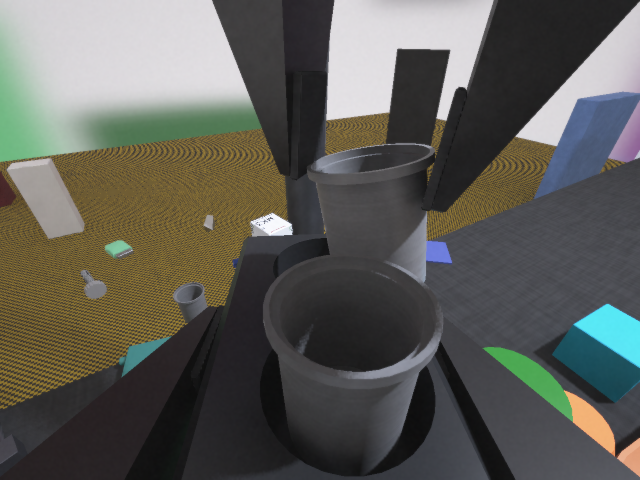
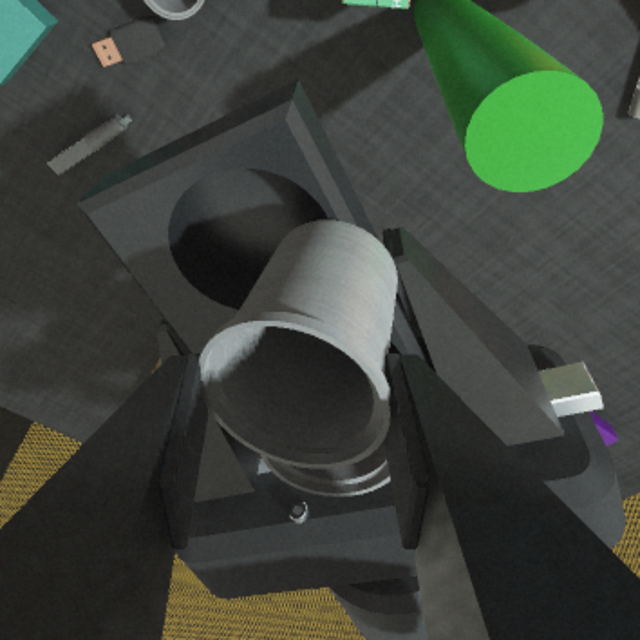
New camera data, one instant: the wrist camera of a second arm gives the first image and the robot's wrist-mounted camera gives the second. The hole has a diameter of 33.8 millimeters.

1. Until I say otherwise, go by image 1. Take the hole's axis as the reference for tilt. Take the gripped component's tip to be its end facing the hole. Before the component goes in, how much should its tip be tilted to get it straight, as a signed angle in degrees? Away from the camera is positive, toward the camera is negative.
+3°

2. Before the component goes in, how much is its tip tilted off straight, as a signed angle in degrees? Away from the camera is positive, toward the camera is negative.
-3°

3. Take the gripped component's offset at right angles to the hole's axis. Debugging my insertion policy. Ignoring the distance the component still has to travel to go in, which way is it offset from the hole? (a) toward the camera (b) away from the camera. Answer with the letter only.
a

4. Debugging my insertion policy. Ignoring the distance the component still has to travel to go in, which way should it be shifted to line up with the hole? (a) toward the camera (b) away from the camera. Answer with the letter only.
b

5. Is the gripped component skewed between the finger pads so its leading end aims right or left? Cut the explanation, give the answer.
Right

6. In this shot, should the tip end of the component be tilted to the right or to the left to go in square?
It should be tilted to the left.
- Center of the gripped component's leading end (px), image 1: (378, 274)
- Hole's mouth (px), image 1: (327, 264)
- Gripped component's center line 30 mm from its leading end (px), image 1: (368, 167)
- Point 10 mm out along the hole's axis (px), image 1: (327, 236)
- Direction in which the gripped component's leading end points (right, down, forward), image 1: [0.16, 0.89, 0.43]
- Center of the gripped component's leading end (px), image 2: (333, 275)
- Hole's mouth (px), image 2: (250, 245)
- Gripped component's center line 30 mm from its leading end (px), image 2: (293, 388)
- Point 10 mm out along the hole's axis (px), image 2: (241, 274)
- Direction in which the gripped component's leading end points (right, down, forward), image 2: [0.27, -0.47, 0.84]
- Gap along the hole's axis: 3.5 mm
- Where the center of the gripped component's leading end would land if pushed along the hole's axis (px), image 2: (334, 265)
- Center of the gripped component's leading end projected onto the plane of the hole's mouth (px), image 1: (377, 284)
